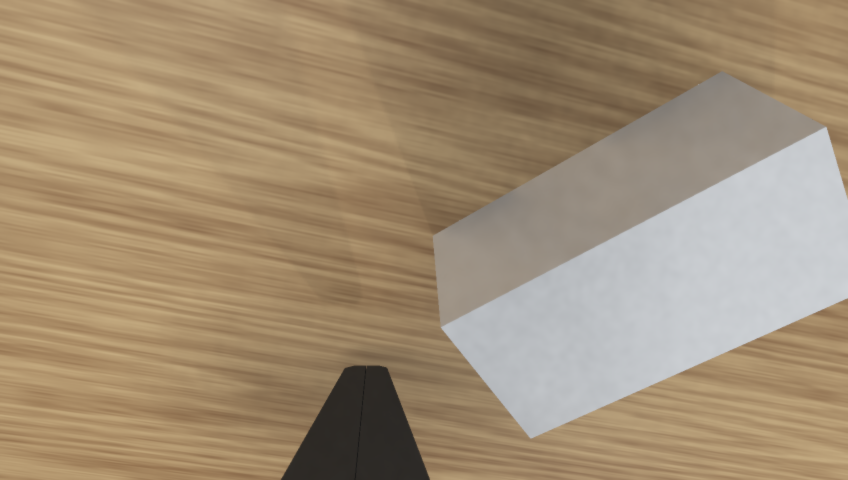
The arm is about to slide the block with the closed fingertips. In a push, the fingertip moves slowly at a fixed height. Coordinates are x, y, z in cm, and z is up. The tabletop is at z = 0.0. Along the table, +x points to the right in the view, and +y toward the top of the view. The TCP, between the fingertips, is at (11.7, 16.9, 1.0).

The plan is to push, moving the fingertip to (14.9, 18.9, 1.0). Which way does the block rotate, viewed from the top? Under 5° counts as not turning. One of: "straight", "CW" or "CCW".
straight

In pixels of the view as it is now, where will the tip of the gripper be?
(495, 302)

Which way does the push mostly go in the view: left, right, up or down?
right

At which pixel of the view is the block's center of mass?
(624, 258)

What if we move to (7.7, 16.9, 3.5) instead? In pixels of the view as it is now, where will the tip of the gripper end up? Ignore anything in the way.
(173, 456)

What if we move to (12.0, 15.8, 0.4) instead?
(380, 386)
